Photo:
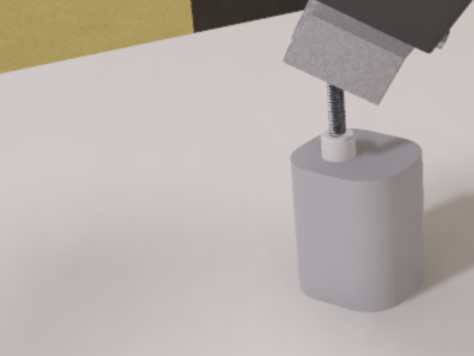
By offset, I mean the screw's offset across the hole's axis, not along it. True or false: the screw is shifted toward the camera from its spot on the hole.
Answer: True

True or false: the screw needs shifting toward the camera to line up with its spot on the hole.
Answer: False

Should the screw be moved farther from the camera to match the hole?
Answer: Yes
